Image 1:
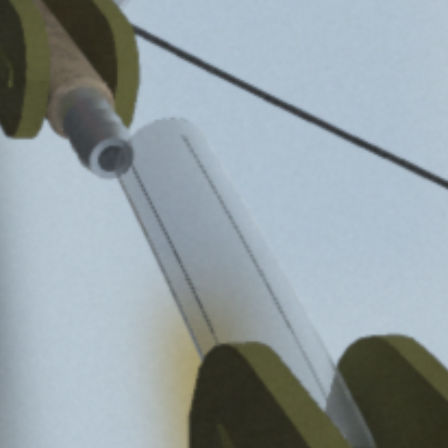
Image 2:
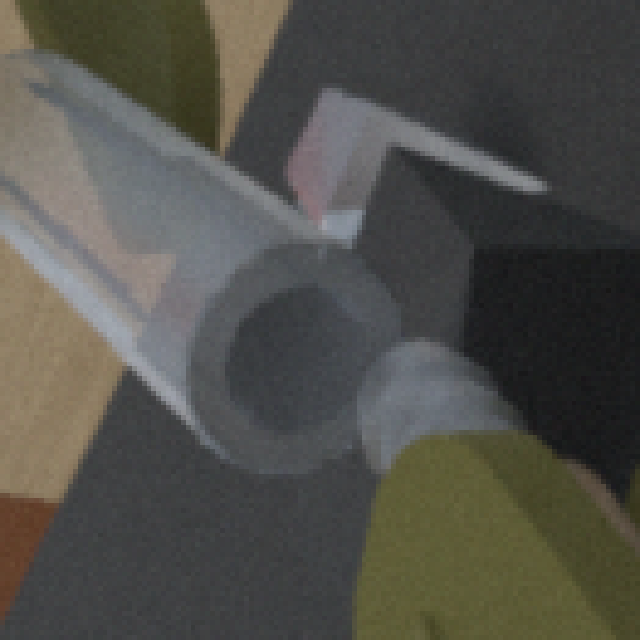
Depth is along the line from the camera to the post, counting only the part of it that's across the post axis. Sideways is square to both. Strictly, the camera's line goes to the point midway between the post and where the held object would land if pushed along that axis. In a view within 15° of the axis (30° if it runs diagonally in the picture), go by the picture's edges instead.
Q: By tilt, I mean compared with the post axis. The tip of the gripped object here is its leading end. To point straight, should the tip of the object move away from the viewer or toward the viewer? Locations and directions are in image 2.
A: away
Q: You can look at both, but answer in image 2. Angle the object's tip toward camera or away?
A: away
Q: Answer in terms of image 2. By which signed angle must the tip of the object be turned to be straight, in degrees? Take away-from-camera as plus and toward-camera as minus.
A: +6°
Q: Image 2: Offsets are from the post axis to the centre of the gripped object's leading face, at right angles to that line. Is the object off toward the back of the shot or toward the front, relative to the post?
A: Toward the front
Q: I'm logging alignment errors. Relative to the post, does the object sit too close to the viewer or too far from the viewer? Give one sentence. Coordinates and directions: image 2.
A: It sits too close to the viewer.
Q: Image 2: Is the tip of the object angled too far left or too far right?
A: Too far right
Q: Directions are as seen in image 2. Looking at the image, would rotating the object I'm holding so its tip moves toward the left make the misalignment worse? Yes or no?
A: No
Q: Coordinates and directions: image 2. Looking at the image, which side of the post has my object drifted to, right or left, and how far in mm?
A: Left, 4 mm
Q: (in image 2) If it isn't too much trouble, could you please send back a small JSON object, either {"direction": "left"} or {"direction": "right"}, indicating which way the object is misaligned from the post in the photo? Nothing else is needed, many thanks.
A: {"direction": "left"}
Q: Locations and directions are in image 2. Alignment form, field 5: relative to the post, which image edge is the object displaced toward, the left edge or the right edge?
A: Left edge
